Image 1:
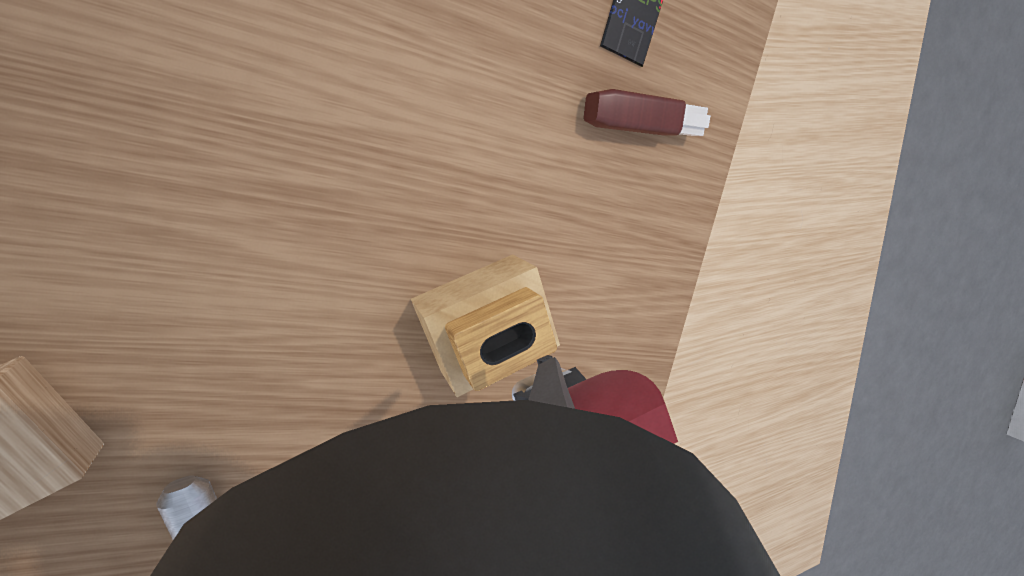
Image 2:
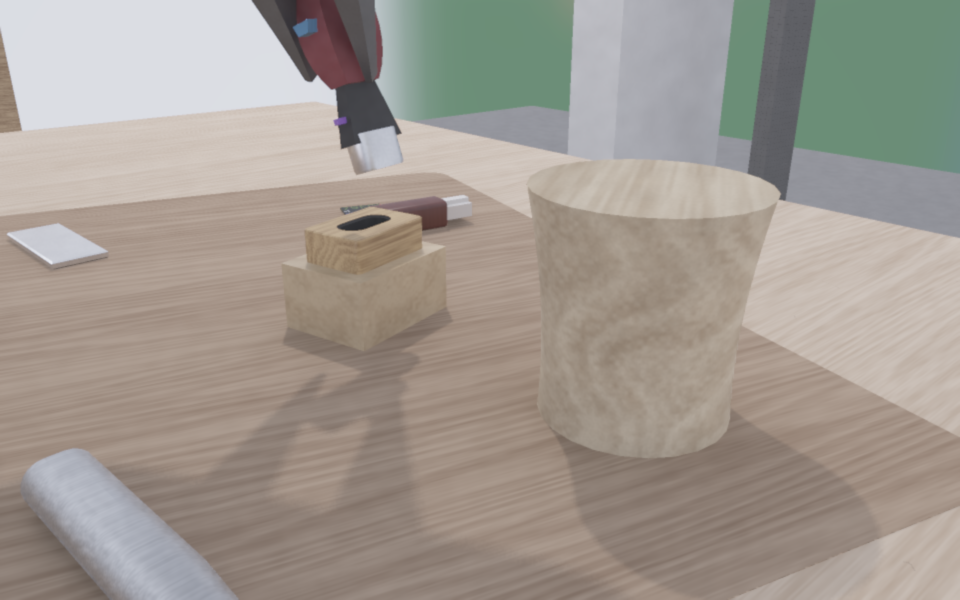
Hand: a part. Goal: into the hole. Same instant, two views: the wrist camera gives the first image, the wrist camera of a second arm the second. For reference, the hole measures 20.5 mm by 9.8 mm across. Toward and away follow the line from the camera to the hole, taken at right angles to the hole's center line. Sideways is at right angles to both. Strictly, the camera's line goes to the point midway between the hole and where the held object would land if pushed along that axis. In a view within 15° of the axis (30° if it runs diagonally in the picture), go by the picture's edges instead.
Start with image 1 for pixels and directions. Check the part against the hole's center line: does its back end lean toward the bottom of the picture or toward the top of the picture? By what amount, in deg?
Up, 7.3 deg

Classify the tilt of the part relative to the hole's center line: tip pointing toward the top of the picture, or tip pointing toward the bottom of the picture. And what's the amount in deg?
Down, 7.3 deg
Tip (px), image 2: [380, 168]
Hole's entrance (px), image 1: [508, 343]
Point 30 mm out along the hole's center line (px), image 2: [359, 134]
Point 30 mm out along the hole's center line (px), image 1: [546, 379]
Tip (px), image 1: [538, 386]

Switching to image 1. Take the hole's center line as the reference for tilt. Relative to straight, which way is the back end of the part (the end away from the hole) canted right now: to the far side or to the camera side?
Camera side

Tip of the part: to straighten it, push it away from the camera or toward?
Toward
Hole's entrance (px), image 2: [364, 222]
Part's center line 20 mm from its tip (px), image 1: [561, 397]

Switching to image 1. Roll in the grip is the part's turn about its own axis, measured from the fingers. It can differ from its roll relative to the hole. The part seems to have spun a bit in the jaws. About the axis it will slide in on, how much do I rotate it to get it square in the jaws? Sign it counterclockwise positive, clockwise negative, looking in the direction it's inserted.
20.1°

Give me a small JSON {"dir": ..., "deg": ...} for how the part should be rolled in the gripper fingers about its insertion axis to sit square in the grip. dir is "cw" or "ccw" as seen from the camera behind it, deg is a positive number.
{"dir": "ccw", "deg": 20.1}
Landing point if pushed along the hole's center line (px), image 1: [515, 362]
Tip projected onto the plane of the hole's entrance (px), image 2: [382, 226]

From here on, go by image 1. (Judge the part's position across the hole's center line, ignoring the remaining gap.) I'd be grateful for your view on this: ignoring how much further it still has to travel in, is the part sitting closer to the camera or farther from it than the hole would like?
farther

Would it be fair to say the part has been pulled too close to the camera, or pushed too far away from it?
pushed

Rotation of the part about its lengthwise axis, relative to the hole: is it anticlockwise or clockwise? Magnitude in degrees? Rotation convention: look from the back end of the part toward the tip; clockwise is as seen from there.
Clockwise, 4.0 deg

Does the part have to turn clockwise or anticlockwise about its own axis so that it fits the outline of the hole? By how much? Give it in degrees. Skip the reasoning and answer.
Anticlockwise, 4.0 deg
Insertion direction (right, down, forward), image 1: [-0.39, -0.26, 0.88]
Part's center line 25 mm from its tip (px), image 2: [357, 93]
